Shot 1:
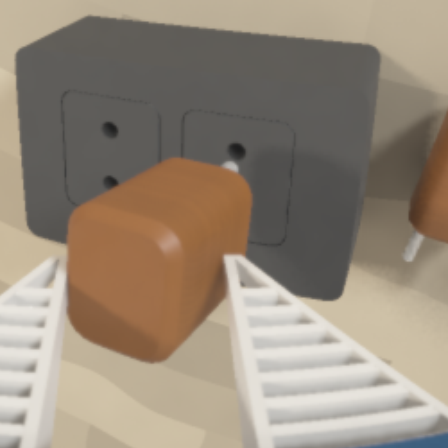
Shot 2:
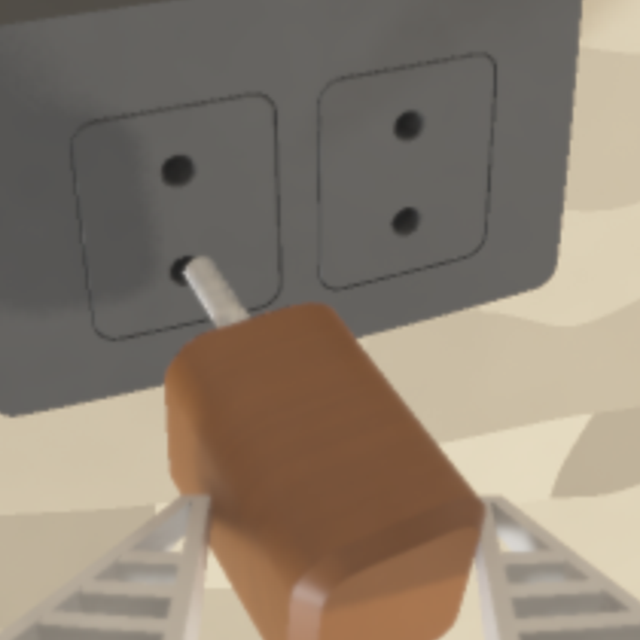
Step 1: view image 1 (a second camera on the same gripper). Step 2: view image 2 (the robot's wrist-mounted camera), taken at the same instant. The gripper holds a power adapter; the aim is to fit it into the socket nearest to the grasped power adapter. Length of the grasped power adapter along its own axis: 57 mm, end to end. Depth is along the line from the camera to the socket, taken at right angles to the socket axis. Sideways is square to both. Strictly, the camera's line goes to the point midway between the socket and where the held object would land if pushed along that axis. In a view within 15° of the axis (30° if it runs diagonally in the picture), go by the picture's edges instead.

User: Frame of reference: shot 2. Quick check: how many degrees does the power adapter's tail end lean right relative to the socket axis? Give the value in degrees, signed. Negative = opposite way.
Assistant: 3

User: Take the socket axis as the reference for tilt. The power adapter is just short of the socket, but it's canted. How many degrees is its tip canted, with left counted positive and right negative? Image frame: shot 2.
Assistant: +3°

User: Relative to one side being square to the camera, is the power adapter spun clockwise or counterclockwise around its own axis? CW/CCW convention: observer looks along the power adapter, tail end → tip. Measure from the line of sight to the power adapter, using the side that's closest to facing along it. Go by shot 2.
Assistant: clockwise

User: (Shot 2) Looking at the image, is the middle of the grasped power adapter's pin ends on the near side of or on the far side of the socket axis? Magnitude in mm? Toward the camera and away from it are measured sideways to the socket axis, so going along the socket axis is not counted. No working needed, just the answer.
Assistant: far side, 3 mm

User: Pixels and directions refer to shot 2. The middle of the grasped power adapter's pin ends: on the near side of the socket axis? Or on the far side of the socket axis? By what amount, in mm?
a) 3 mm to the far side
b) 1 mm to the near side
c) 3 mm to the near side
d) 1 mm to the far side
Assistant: a

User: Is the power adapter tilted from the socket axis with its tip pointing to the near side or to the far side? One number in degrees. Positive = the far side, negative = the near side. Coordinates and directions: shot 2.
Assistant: -10

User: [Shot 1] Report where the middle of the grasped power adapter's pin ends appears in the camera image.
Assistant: [227, 202]

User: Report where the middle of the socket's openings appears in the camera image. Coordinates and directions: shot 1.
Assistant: [234, 180]

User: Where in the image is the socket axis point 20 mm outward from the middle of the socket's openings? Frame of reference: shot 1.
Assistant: [213, 213]

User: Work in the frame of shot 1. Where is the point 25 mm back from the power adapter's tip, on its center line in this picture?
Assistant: [186, 235]

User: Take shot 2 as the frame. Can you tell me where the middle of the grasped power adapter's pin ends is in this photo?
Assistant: [198, 313]

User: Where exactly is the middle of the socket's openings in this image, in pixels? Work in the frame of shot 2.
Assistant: [182, 222]

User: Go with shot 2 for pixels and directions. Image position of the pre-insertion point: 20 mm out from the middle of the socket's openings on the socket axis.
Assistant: [220, 288]

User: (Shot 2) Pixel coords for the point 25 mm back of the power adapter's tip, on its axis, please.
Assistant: [272, 431]

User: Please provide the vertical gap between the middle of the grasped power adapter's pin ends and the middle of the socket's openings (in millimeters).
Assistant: 19 mm

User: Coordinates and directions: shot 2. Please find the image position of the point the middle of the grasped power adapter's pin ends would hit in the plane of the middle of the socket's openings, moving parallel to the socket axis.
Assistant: [163, 247]

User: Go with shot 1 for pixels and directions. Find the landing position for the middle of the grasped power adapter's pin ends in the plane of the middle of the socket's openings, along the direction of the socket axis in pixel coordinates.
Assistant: [246, 170]
